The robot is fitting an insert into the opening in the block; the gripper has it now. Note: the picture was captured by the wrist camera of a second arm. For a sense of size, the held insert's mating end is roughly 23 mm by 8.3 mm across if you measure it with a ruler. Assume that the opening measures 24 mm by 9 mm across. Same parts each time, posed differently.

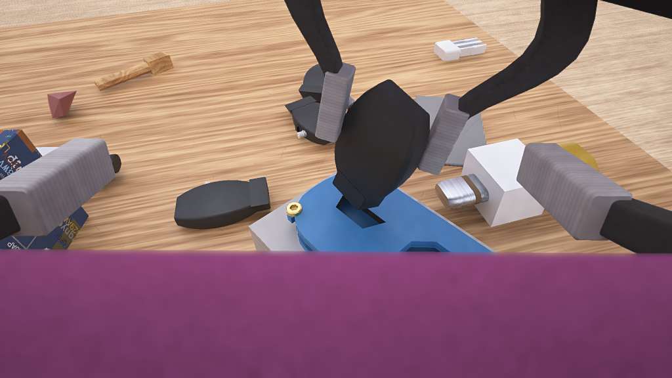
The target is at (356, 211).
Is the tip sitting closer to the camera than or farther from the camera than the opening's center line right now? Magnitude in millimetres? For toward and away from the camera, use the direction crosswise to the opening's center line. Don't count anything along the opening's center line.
Farther, 5.0 mm
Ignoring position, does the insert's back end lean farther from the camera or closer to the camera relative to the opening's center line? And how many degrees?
Closer, 12°
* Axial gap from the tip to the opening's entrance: 6.3 mm

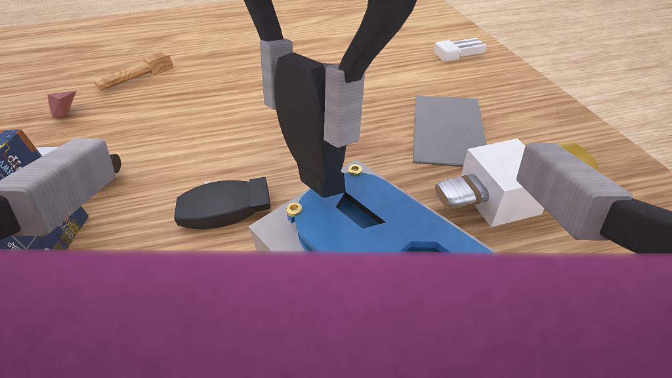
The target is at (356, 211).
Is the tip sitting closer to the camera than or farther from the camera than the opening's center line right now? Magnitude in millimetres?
Farther, 8.3 mm
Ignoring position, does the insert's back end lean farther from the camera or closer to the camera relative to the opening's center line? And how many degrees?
Farther, 4°
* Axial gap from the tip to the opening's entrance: 8.4 mm

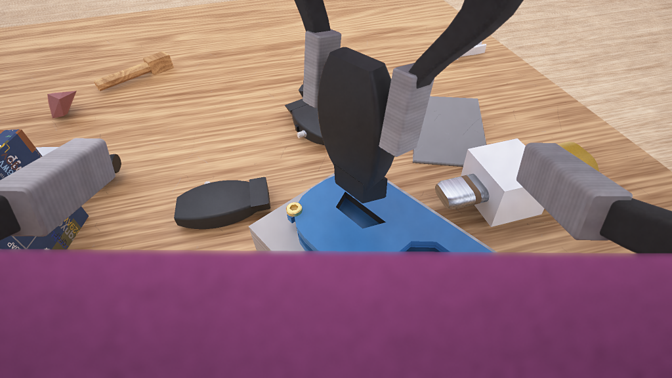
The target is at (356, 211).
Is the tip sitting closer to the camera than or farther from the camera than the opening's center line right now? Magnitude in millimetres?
Farther, 0.2 mm
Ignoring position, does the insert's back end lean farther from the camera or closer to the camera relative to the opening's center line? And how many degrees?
0°
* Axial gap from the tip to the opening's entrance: 13.3 mm

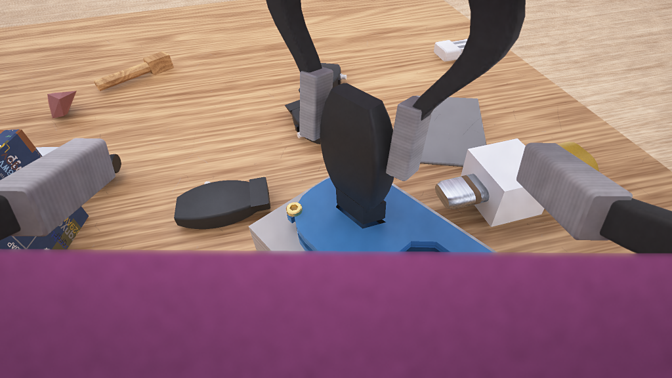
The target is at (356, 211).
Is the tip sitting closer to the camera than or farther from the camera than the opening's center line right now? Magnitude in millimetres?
0.0 mm
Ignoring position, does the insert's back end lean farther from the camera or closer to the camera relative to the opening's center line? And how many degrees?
0°
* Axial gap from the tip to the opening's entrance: 1.5 mm

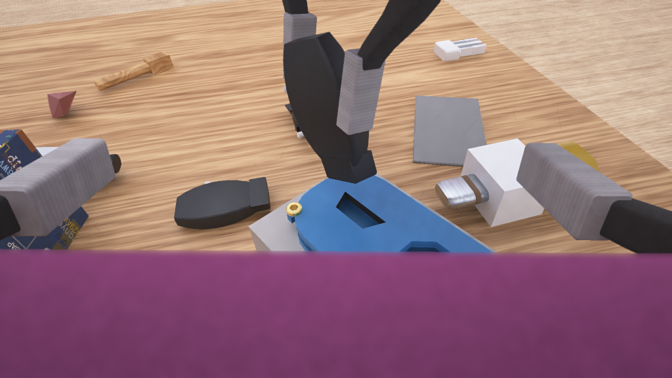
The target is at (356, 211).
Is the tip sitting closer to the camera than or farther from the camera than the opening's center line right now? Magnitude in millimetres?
Farther, 4.4 mm
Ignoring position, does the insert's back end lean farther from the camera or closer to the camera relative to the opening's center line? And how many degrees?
Farther, 15°
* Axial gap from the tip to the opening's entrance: 16.1 mm

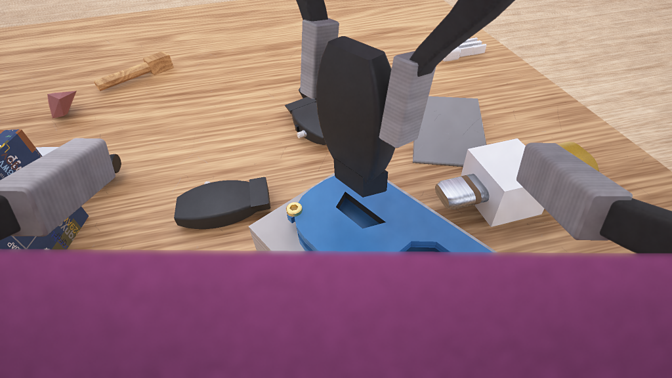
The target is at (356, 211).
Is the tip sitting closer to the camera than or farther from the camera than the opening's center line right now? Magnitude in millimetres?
0.0 mm
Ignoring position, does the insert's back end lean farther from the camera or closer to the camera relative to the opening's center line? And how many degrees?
0°
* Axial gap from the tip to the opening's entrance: 16.7 mm

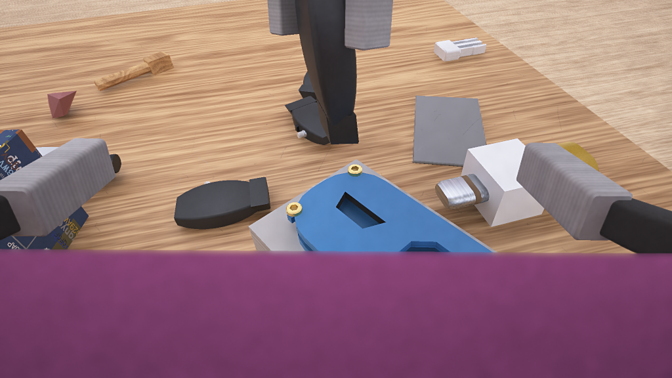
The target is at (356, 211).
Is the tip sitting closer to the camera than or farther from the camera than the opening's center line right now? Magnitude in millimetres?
Farther, 0.7 mm
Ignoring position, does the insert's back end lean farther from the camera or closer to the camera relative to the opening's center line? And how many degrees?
Farther, 8°
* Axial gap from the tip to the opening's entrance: 39.6 mm
